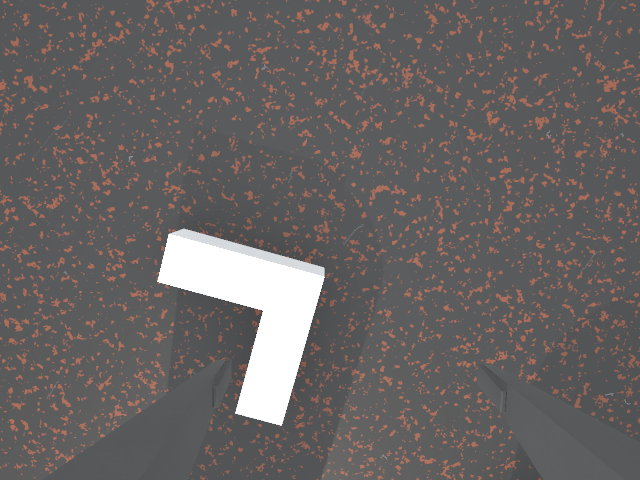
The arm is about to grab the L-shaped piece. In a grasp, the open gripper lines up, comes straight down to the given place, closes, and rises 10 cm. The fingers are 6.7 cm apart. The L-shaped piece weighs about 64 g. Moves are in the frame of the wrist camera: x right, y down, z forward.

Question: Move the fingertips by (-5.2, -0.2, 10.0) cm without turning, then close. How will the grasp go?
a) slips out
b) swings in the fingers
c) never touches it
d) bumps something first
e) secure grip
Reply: d

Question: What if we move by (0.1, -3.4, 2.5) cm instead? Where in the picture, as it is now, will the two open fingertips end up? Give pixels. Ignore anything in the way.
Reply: (248, 243) and (452, 247)

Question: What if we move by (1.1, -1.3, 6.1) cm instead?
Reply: (287, 293) and (452, 296)

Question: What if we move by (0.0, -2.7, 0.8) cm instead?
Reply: (236, 267) and (467, 271)

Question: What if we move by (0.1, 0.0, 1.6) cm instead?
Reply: (245, 353) and (462, 357)

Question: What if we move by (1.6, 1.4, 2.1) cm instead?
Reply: (295, 392) and (504, 396)

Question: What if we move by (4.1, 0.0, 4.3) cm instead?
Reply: (365, 335) and (547, 338)
